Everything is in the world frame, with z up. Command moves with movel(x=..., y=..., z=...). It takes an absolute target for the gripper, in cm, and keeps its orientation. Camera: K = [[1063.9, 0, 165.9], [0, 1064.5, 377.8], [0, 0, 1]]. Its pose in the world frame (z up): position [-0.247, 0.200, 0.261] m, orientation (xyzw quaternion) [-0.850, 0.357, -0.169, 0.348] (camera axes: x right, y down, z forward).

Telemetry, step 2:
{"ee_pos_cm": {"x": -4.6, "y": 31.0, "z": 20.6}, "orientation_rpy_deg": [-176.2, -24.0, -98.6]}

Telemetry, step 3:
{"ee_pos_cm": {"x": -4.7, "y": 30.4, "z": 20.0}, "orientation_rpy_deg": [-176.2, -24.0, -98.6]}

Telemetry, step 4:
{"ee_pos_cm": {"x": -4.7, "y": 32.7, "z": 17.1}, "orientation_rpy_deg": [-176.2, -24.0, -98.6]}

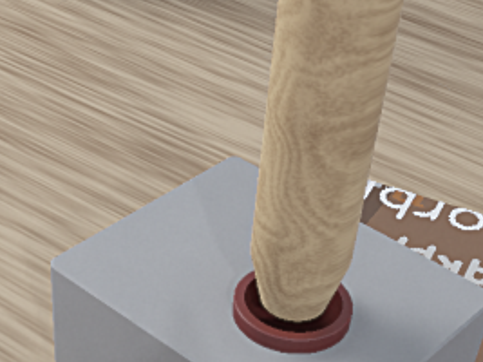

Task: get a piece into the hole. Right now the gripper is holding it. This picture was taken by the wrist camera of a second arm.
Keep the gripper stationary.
movel(x=-4.7, y=32.7, z=17.1)

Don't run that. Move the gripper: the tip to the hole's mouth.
movel(x=-4.7, y=32.7, z=17.1)
